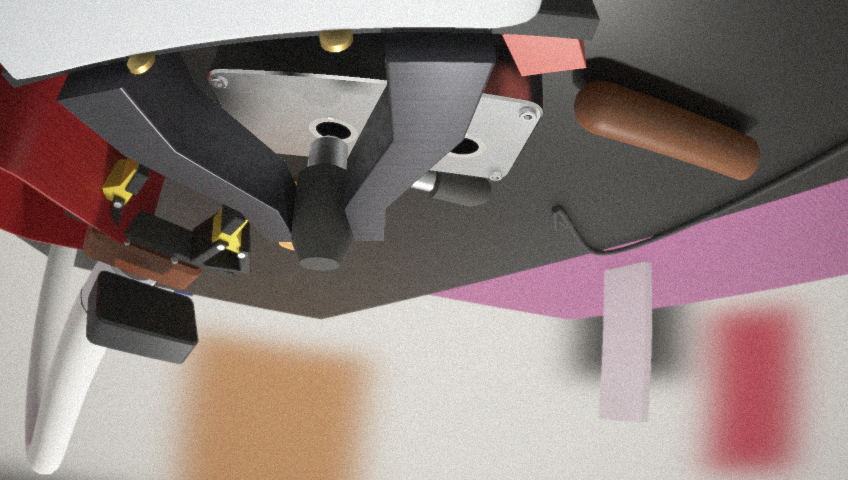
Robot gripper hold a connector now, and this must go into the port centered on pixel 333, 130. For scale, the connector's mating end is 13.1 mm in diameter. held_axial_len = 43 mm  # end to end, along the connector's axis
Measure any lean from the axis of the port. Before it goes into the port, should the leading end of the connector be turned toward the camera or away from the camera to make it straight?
toward
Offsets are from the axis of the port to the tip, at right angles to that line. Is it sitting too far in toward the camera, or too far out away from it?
Too far in toward the camera
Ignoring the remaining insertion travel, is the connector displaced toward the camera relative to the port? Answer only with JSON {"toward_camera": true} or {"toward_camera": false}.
{"toward_camera": true}
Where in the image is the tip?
[329, 143]
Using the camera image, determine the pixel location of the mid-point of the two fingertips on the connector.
[326, 217]
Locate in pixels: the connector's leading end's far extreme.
[328, 150]
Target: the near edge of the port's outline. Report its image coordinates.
[335, 122]
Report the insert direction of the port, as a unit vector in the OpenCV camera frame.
[0.10, -0.95, 0.28]
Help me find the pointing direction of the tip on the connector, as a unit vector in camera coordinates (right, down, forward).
[-0.02, -0.93, 0.37]
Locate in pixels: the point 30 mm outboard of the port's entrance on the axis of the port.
[318, 204]
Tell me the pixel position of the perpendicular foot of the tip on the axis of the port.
[326, 162]
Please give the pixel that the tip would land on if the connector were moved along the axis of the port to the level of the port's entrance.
[336, 110]
